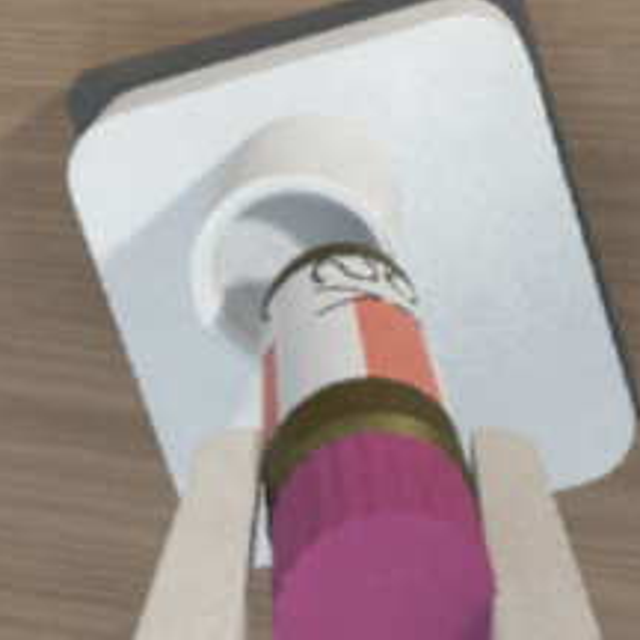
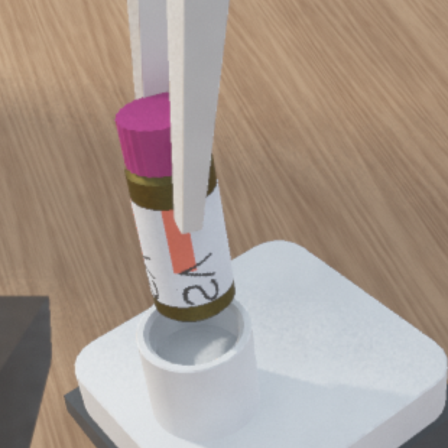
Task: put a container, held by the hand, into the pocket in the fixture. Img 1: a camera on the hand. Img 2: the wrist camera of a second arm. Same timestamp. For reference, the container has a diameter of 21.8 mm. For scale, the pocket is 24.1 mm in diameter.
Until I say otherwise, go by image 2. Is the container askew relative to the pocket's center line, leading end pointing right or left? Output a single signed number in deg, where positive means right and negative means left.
+1
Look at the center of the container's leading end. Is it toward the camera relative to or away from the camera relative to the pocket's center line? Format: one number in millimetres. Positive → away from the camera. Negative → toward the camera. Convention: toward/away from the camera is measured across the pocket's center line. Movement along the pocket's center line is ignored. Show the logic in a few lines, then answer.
Image 2: leading end at (195, 301), pocket at (193, 328)
Image 1: leading end at (339, 310), pocket at (294, 279)
Let g be the gap along the axis, d the offset away from image 2's camera, and s the offset to the right in image 2
s ≈ 1.8 mm
In image 2 it looks 6.8 mm out along the axis: 0.71 g + 0.7 d = 6.8
In image 1 it looks 7.0 mm across the axis (right is positive): 1.0 d = 7.0
Solving: g = 2.7 mm, d = 7.0 mm
Answer: +7.0
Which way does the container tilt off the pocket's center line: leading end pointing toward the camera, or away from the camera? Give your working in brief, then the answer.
Leading end at (195, 301)
50 mm back along its center line: (162, 133)
If it were straight, that would be at (169, 146)
The difference has a component of 15.9 px away from the camera
At about 2.37 px/mm, that's 15.9 / 2.37 = 6.7 mm
Its tail end leans asin(6.7 / 50) = 8° that way, so its leading end points toward the camera
Answer: Toward
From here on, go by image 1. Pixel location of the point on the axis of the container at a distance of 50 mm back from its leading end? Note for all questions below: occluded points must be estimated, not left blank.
(380, 568)
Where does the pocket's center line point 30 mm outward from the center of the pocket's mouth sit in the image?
(268, 399)
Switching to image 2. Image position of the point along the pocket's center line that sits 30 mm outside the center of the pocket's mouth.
(178, 240)
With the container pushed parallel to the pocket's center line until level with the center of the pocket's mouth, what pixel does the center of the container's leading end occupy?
(197, 308)
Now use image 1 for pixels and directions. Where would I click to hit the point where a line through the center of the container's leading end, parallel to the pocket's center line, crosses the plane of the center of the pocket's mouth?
(340, 301)
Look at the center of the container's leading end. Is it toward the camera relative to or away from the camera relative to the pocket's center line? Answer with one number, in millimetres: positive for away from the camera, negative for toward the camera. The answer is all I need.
+2.2
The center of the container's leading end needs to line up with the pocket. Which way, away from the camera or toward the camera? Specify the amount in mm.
Toward, 2.2 mm
